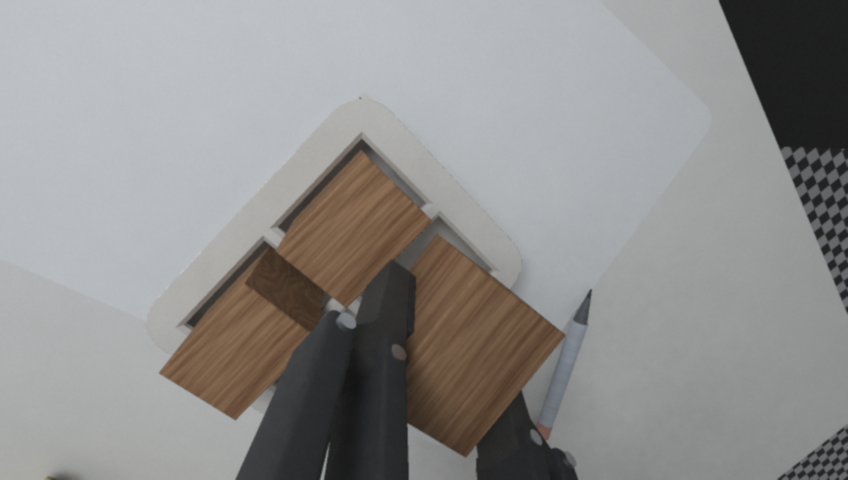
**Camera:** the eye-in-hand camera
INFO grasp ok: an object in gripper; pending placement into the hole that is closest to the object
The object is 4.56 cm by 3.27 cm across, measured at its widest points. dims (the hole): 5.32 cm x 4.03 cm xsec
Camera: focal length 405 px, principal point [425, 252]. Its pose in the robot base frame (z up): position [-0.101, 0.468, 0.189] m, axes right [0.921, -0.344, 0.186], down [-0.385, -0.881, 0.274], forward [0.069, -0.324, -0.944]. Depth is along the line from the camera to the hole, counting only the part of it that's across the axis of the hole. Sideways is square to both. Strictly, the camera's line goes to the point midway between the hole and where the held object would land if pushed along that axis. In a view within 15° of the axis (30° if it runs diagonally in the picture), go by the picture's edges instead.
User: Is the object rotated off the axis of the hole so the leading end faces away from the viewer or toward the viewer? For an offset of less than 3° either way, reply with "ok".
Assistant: away
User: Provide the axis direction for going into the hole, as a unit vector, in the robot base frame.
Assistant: [0.00, 0.00, -1.00]
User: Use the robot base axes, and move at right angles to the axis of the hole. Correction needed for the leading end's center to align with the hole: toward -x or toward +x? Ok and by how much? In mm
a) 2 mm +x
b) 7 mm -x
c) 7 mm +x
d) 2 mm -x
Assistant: a
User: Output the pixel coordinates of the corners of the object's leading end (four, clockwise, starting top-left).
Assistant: [437, 234], [495, 279], [430, 362], [369, 322]
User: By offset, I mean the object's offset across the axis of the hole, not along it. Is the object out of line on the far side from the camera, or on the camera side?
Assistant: On the camera side, 5 mm.
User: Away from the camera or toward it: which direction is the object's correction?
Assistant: Away from the camera.
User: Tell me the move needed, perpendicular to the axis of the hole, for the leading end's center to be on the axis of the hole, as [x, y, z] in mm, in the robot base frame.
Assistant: [2.2, -4.9, 0.0]
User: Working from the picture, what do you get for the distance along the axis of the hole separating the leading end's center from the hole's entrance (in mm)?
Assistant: 29
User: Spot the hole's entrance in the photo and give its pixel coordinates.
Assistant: [428, 284]
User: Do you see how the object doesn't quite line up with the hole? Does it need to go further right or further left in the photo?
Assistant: It needs to go further right.
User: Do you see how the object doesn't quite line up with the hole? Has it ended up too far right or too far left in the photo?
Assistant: It's ended up too far left.
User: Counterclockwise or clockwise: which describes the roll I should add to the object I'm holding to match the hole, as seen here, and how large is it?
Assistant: Clockwise, 7°.
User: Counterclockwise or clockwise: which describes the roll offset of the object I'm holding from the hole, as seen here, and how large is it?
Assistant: Counterclockwise, 7°.
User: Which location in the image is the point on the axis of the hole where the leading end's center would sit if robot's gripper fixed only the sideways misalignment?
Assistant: [442, 308]
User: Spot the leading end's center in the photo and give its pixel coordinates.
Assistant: [433, 300]
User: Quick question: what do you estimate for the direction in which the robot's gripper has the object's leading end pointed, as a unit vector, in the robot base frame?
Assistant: [-0.01, -0.07, -1.00]
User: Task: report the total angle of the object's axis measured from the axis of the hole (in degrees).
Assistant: 4
